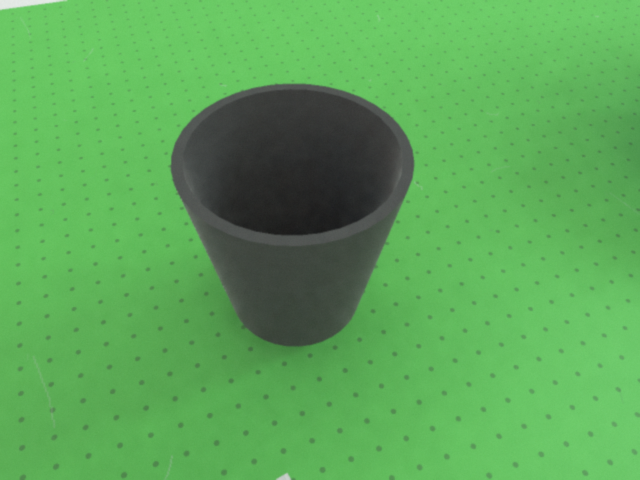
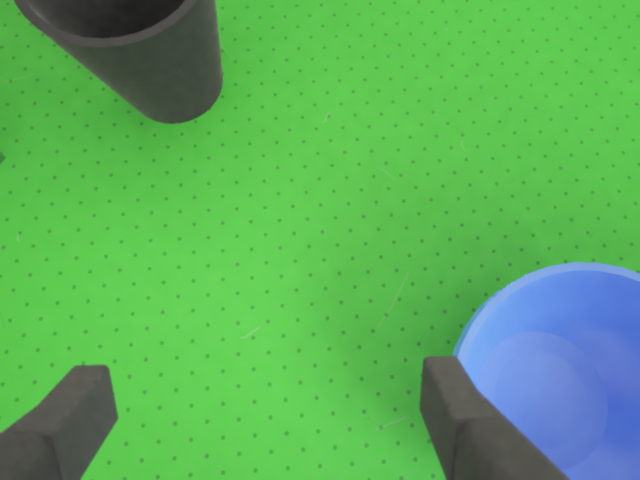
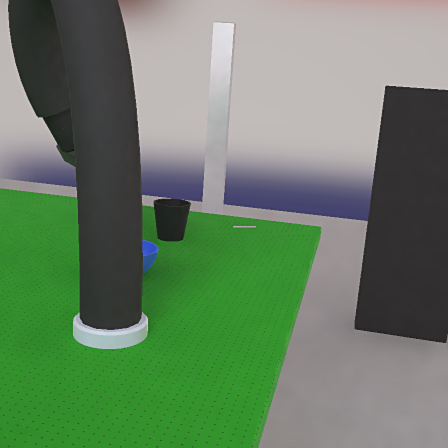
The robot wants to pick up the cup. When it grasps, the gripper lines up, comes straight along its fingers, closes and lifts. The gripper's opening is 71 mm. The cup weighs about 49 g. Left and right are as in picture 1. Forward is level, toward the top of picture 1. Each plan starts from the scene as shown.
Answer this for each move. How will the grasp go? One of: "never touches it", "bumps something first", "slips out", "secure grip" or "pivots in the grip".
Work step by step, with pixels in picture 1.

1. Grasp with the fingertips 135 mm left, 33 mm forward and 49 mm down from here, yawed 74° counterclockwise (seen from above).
Open fingertips: [288, 128] and [438, 221]
Their height above the table: 45 mm
Way in: clear.
The fingers overlap it by 18 mm from their tips.
They meet a corner or a slope.
That's too steep for friction to hold.
Answer: slips out

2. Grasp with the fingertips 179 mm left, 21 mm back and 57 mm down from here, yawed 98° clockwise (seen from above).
Open fingertips: [142, 256] and [316, 368]
Their height above the table: 36 mm
Way in: clear.
Between the pads: nothing. They close 2 mm to the side of it.
Answer: never touches it
